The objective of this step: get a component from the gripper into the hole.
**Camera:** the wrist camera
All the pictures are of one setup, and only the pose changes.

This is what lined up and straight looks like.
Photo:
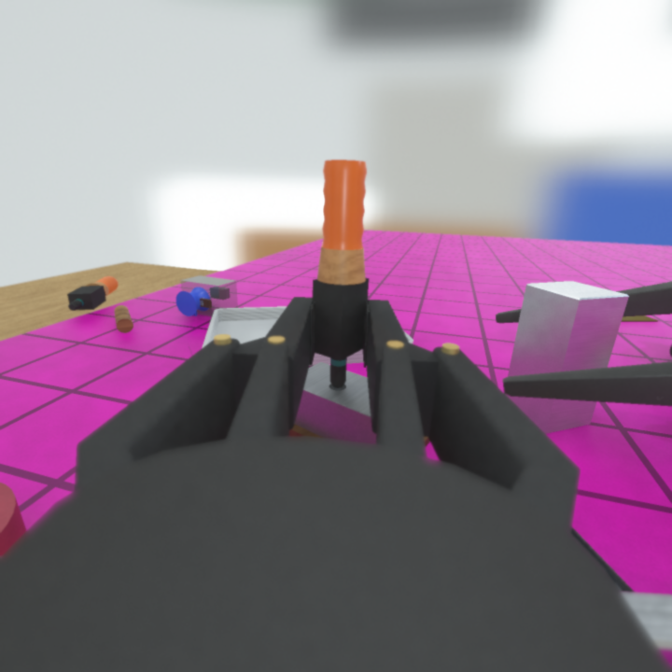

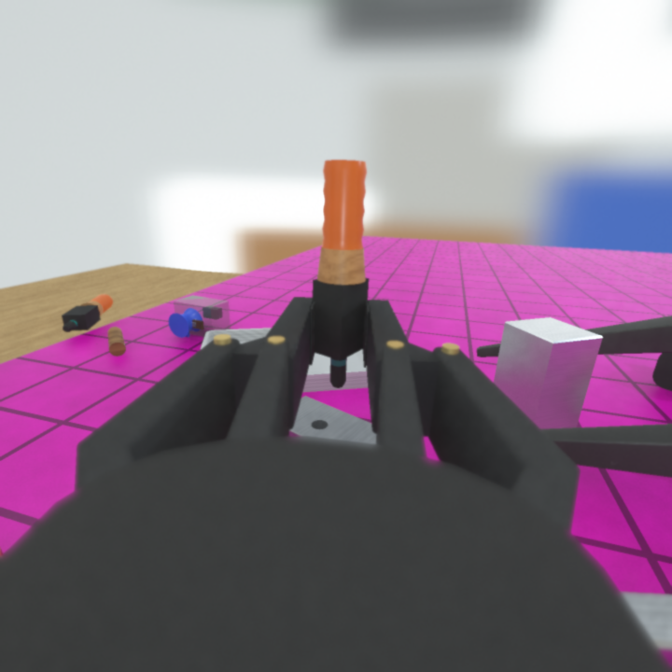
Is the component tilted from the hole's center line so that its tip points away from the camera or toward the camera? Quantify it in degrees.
0°
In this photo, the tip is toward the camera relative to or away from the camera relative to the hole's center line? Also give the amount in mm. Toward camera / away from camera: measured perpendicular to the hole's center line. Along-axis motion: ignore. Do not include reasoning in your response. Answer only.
1.9 mm away
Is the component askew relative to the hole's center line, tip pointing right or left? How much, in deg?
0°
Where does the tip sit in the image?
[337, 385]
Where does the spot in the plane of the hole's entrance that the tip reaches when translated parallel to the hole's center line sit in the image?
[336, 422]
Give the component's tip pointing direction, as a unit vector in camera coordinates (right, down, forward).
[-0.03, 0.94, 0.35]
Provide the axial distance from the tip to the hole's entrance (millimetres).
19.5

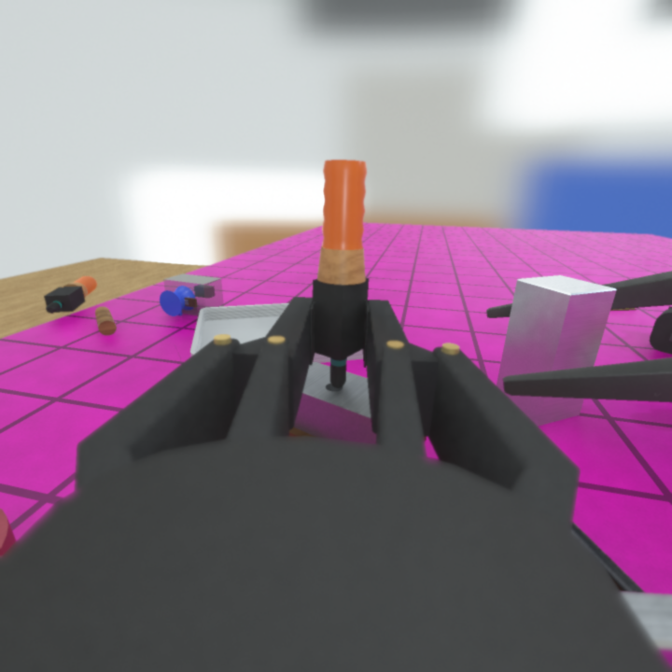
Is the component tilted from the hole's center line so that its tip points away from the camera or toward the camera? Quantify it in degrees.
1° toward
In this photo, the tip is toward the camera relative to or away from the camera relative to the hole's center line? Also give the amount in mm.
1.2 mm away
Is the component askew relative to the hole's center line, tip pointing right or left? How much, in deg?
0°
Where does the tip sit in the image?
[337, 385]
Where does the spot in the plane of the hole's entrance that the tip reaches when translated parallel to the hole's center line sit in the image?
[337, 385]
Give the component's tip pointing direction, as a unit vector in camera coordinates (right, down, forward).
[-0.03, 0.94, 0.35]
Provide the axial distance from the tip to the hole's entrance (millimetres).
0.2

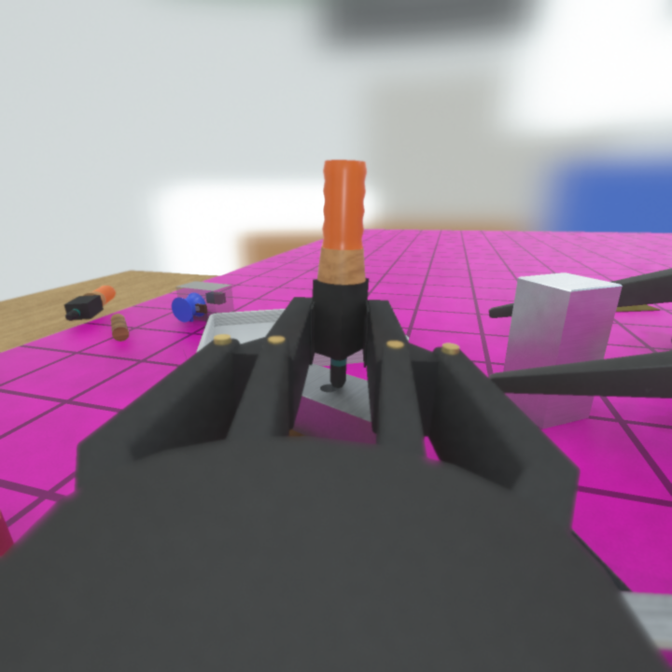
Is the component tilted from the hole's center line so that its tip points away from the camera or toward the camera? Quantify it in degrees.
0°
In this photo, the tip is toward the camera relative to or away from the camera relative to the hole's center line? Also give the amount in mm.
1.9 mm away
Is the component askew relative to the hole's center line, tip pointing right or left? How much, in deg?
2° left
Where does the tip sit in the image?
[337, 385]
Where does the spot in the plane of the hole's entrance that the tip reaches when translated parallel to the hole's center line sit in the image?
[337, 386]
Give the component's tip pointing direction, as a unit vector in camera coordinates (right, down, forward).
[-0.03, 0.94, 0.35]
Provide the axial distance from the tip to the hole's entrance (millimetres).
0.2

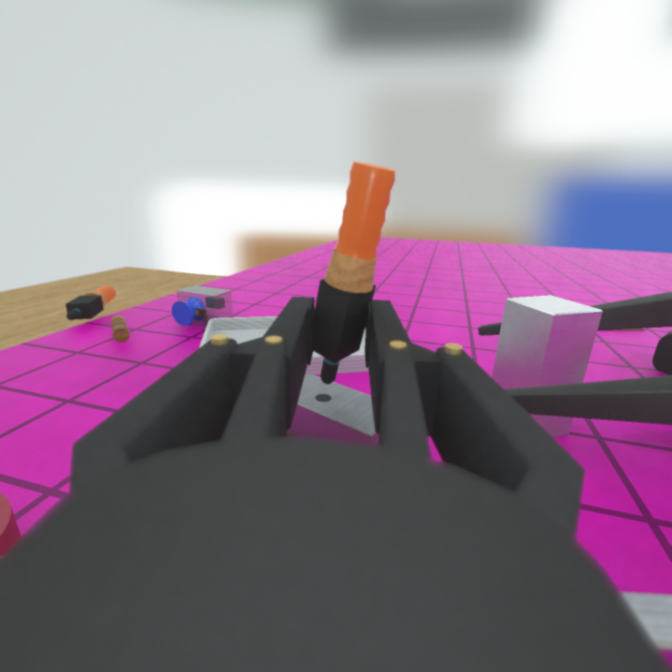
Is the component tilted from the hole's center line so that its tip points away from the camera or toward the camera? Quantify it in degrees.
8° away
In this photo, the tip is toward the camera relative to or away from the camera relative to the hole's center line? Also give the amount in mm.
0.6 mm toward
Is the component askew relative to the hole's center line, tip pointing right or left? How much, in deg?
9° left
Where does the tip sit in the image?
[326, 381]
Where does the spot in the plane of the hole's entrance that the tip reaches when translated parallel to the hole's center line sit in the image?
[326, 398]
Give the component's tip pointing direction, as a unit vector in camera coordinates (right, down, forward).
[-0.19, 0.87, 0.46]
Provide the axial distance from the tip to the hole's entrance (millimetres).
9.0

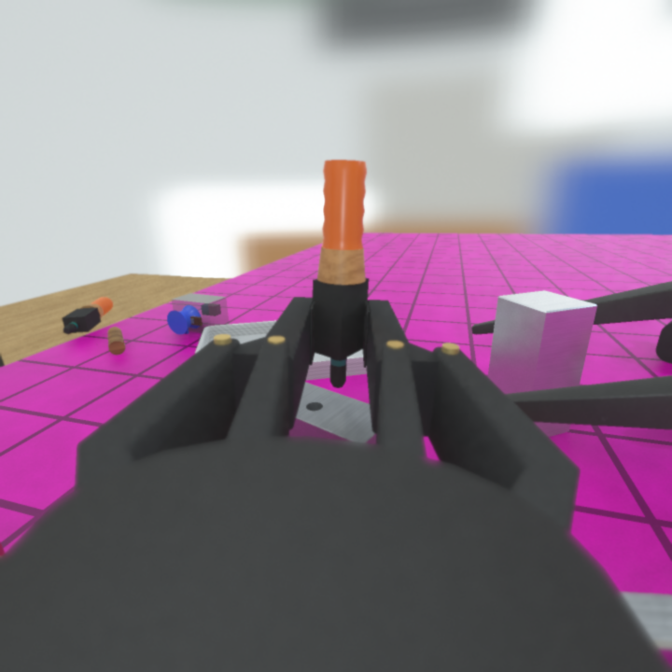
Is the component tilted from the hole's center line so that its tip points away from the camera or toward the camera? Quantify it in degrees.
0°
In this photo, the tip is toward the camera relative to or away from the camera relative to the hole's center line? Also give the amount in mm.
0.8 mm toward
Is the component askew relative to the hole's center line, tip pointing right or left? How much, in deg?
3° left
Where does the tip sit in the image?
[337, 385]
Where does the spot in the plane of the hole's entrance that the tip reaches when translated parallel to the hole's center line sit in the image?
[338, 406]
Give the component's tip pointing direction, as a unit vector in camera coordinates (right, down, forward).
[-0.03, 0.94, 0.35]
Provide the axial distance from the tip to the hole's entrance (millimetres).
10.8
